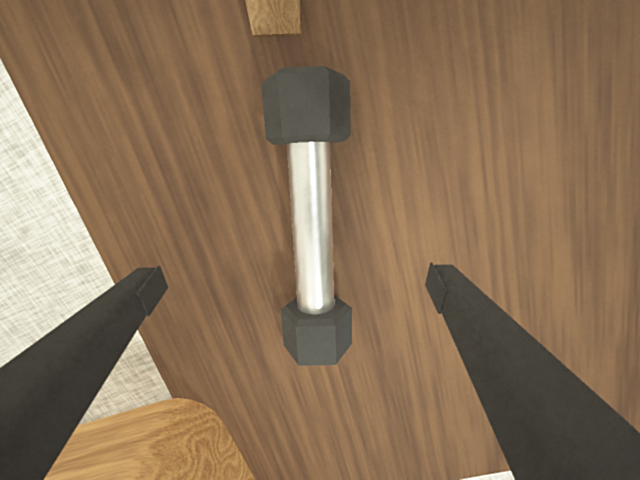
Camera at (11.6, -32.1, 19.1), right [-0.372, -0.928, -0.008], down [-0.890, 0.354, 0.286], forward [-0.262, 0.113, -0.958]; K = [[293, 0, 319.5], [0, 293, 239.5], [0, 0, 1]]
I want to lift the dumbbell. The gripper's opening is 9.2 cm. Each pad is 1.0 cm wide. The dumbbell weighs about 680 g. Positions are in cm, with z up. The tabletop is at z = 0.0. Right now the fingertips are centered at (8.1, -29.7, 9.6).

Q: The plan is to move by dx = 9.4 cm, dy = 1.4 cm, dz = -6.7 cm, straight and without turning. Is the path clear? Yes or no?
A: No

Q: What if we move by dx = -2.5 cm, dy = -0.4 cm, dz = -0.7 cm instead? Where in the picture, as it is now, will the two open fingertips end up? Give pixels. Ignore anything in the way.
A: (215, 320) and (449, 319)

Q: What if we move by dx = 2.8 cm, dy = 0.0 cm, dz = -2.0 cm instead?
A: (154, 195) and (390, 192)

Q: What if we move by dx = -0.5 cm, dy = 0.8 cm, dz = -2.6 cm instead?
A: (186, 268) and (393, 266)

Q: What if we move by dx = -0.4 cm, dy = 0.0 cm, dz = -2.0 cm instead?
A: (194, 266) and (413, 263)

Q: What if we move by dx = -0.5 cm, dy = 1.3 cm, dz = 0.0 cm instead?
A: (140, 301) and (395, 299)

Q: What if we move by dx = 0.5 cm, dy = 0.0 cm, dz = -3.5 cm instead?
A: (197, 236) and (397, 234)
